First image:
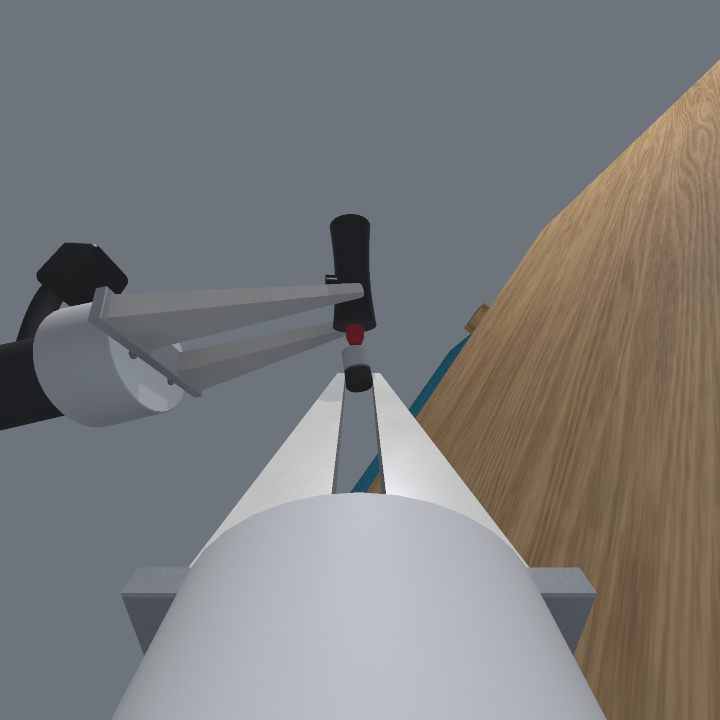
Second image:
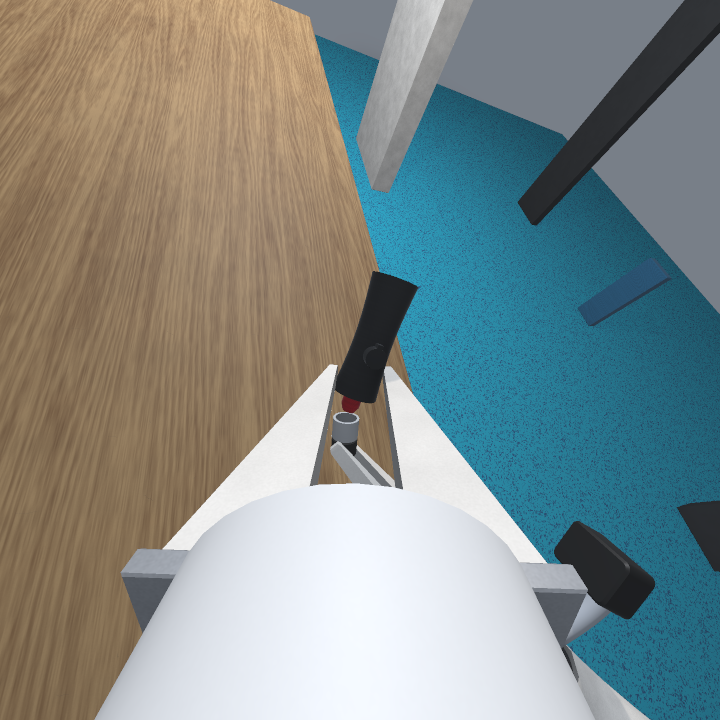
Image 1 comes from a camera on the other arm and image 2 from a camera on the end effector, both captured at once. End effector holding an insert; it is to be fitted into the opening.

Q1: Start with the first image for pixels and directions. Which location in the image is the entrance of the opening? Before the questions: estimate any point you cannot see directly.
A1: [354, 351]
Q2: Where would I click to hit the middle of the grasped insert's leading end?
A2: [355, 344]
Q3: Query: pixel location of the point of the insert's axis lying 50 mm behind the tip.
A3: [351, 268]
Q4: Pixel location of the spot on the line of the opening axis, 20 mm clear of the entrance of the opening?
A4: [350, 323]
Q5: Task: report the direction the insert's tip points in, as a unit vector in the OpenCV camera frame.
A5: [0.05, 0.98, -0.20]
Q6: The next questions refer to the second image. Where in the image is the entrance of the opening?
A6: [346, 417]
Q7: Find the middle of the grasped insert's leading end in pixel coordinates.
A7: [348, 410]
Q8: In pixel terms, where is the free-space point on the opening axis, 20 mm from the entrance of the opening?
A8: [348, 386]
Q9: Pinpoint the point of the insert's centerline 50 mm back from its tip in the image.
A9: [376, 330]
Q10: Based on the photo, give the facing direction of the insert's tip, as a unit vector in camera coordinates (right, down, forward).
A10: [-0.33, 0.93, 0.16]
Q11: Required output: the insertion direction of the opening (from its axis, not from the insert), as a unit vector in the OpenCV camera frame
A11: [-0.08, 0.96, 0.27]
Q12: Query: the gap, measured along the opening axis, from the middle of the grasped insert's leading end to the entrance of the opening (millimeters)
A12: 4.1 mm
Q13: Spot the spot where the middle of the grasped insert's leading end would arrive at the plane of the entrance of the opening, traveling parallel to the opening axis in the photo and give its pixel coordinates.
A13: [347, 416]
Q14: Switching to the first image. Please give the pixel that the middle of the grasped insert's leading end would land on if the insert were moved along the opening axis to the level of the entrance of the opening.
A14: [356, 350]
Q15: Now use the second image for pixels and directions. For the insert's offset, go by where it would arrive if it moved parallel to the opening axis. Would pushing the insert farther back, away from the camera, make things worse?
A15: Yes
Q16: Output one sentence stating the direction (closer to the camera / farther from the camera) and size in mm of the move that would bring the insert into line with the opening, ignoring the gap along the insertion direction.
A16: Move it 1.3 mm closer to the camera.
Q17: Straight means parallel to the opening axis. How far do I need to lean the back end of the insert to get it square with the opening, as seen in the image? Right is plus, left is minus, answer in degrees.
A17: -15°
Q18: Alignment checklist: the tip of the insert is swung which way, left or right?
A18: left
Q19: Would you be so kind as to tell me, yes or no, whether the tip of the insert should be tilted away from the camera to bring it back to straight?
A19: Yes
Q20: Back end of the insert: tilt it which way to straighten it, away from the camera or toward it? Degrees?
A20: Toward the camera, 6°
